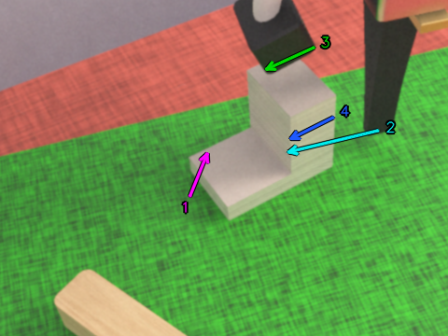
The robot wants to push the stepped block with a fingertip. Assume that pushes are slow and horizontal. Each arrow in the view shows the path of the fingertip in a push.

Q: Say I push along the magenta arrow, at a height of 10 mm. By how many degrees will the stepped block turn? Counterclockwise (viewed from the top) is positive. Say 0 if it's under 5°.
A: -23
